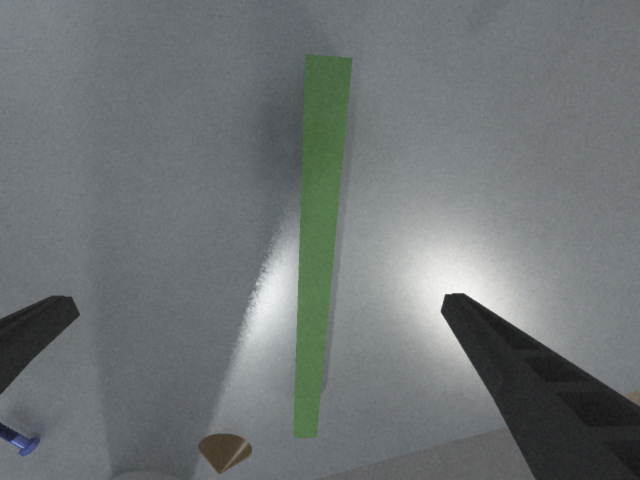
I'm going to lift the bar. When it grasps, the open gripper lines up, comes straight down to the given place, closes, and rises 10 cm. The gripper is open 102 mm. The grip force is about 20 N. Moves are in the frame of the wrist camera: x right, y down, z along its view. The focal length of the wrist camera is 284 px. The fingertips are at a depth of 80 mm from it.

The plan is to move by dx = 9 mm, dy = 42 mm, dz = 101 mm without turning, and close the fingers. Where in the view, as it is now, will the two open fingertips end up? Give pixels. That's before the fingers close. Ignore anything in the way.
(229, 334) and (388, 332)

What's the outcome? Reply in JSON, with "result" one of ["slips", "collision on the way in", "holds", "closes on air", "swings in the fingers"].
{"result": "holds"}

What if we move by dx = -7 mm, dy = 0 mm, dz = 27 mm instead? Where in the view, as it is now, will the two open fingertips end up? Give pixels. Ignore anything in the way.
(120, 288) and (394, 286)

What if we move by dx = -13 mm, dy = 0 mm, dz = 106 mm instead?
(197, 267) and (353, 267)
